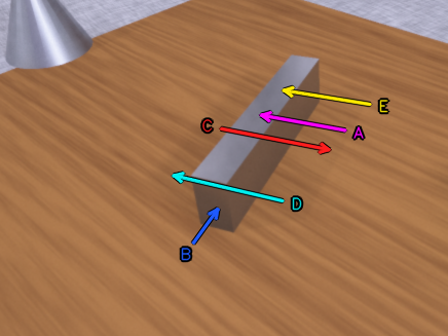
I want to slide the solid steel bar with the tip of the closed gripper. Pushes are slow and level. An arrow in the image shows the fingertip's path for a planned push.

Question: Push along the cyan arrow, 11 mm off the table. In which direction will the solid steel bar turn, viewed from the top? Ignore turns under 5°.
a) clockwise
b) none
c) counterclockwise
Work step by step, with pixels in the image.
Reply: The push goes from (282, 200) to (174, 175).
In the image, it goes mostly left.
The center of mass is at (266, 132). Projected to the push's height, it's at (266, 139).
The push's line passes below the center of mass.
Pushing left, below the center of mass, turns it clockwise.
Answer: a
